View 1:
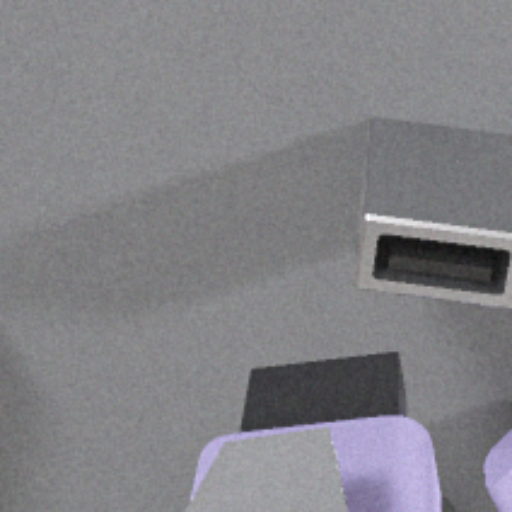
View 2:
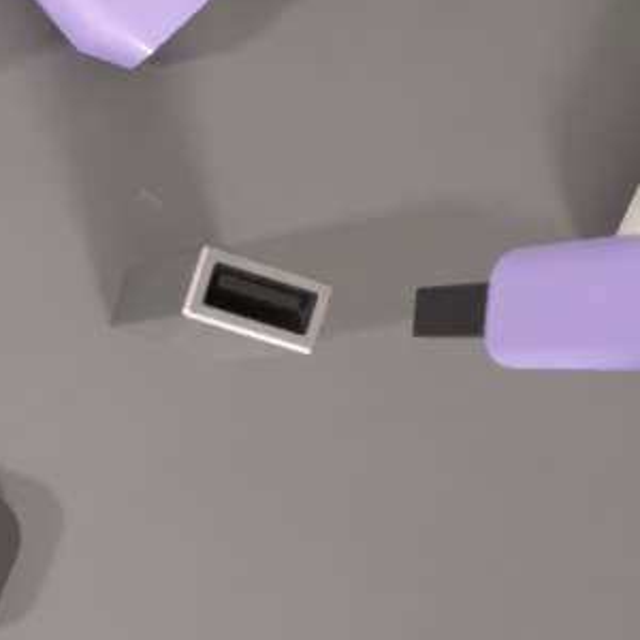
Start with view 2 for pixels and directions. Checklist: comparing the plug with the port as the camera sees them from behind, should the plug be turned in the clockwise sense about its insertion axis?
Yes
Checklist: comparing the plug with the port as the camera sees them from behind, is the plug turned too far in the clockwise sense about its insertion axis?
No
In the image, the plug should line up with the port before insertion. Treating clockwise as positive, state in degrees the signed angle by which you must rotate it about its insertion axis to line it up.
+16.2°
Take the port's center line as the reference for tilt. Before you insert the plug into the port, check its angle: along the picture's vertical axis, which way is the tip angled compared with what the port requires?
Up
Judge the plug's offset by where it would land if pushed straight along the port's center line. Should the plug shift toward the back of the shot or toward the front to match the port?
Toward the front
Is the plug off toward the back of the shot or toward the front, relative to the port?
Toward the back
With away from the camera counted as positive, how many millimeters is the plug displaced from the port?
8.4 mm
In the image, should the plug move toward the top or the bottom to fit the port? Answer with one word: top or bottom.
top
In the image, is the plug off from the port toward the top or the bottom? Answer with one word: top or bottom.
bottom
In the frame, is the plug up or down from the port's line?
It's down from the line in the frame.
